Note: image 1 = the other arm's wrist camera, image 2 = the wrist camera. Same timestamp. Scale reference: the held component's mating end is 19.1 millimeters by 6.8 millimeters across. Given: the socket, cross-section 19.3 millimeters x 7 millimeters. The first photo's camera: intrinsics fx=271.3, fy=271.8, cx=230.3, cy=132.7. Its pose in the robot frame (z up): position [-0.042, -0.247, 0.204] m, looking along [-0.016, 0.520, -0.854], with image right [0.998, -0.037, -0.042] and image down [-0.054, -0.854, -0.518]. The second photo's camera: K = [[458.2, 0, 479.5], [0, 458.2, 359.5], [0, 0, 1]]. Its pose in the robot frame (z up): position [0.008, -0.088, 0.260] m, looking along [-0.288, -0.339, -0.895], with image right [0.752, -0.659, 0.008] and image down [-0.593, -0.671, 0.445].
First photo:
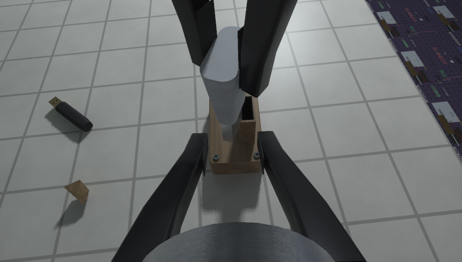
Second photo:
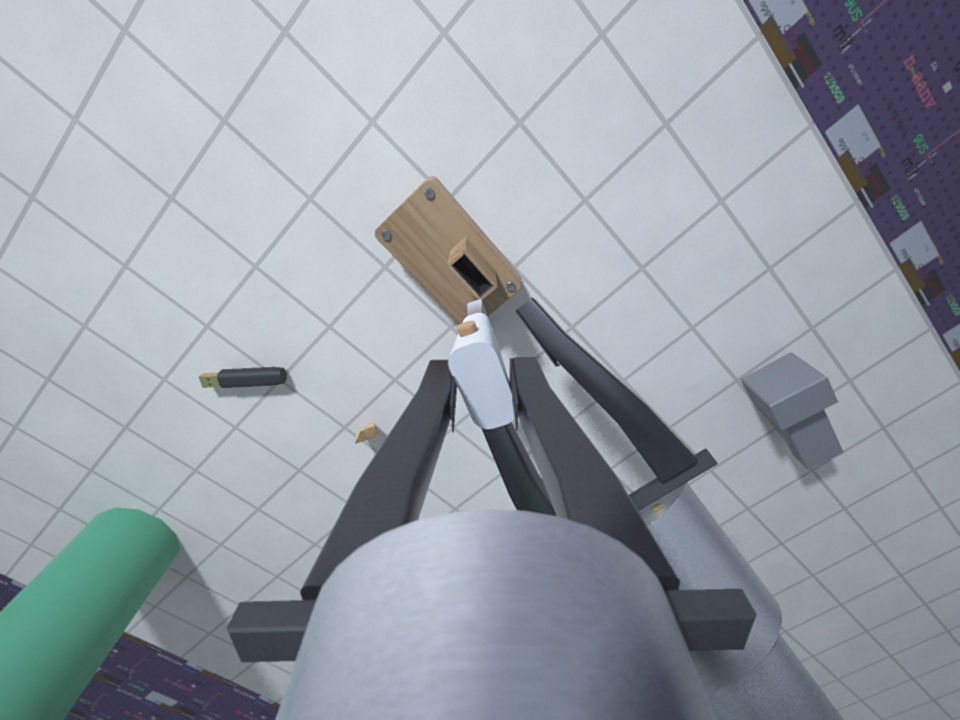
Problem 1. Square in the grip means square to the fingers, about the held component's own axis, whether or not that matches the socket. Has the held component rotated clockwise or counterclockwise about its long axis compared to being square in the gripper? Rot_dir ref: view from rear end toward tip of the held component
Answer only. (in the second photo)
Counterclockwise
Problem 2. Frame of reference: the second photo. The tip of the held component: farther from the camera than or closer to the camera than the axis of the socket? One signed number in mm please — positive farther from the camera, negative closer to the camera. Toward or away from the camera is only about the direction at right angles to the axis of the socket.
+21
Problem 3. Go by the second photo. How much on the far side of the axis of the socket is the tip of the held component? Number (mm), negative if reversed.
+21
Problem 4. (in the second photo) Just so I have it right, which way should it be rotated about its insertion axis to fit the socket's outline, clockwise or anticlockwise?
Anticlockwise
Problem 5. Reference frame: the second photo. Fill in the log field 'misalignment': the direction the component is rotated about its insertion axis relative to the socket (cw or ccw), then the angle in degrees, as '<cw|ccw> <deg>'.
cw 22
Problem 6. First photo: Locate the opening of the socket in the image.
(246,107)
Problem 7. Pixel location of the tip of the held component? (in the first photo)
(232,130)
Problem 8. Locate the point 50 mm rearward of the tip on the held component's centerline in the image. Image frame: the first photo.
(229,79)
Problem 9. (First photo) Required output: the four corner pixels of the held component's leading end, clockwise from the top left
(232,118), (241,121), (232,143), (223,140)
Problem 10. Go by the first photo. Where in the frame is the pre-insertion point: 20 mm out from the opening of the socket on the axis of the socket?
(247,89)
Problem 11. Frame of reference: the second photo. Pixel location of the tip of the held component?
(481,317)
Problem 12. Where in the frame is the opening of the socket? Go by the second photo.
(472,276)
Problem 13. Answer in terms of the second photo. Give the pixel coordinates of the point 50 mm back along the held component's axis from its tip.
(482,364)
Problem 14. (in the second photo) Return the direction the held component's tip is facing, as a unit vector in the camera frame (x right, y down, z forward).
[-0.01, -0.45, 0.89]
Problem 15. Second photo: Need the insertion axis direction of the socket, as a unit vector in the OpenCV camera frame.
[-0.01, -0.45, 0.90]
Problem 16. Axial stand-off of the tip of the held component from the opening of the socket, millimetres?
0 mm
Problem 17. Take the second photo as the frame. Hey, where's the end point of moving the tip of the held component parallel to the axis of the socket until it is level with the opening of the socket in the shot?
(481,317)
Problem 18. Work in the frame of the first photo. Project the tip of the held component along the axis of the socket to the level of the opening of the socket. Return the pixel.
(232,130)
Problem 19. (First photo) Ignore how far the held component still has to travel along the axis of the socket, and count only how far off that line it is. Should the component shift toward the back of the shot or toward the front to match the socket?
Toward the back
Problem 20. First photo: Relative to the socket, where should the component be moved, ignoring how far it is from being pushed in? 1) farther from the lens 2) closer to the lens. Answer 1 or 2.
1
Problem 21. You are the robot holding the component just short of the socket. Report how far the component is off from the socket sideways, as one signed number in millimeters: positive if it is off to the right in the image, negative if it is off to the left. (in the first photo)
-10 mm
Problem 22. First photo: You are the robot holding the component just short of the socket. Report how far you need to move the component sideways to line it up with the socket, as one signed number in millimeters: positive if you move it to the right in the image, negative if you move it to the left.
+10 mm
